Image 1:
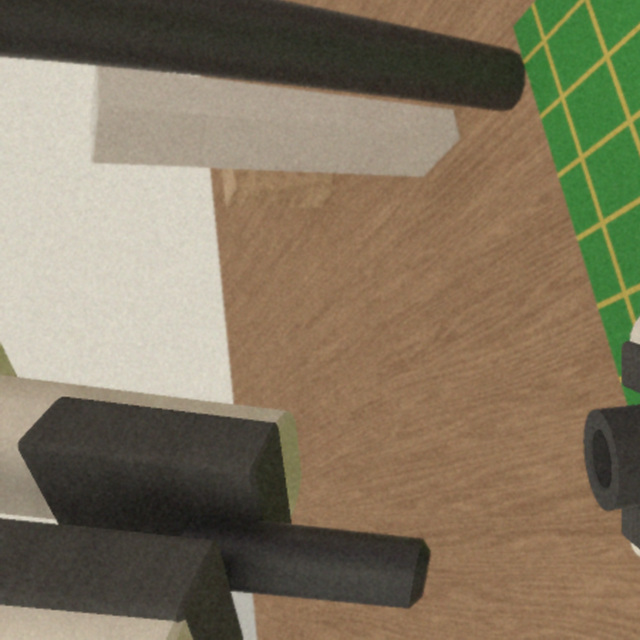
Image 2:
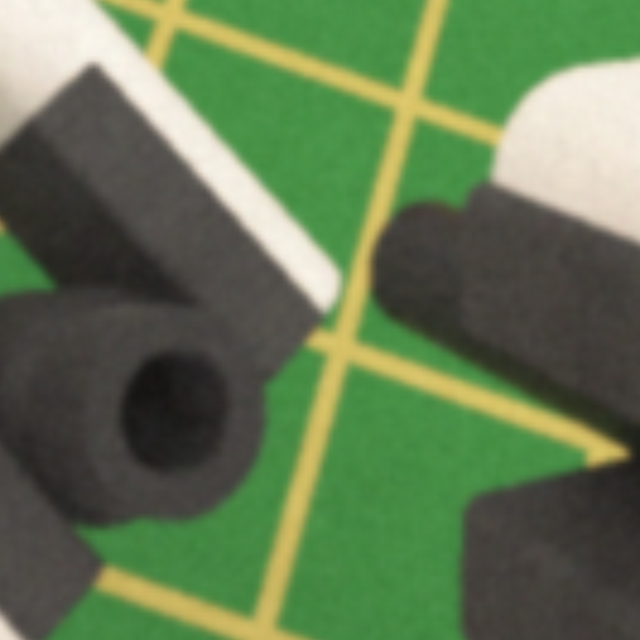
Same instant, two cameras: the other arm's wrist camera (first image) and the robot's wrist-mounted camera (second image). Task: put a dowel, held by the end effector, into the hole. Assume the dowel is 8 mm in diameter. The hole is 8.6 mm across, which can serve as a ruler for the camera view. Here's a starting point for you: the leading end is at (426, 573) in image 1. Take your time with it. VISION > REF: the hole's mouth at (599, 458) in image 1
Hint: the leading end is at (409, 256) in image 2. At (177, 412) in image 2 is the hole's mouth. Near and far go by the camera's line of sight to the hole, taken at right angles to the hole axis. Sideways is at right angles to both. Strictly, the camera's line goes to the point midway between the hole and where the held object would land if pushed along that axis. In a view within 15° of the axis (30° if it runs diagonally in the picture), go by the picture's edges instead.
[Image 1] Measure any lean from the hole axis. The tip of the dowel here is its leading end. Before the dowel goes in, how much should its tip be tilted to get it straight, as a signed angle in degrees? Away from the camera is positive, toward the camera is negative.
+8.0°
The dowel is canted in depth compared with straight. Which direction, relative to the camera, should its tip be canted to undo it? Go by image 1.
Away from the camera
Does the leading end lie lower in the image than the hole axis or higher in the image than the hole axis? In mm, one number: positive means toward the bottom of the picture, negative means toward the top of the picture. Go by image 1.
10.8
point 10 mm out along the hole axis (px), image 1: (538, 468)
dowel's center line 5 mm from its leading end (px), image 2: (453, 278)
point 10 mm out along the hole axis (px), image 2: (239, 418)
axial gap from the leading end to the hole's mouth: 26.9 mm
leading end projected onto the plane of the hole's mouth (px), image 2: (223, 266)
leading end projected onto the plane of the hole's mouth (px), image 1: (612, 537)
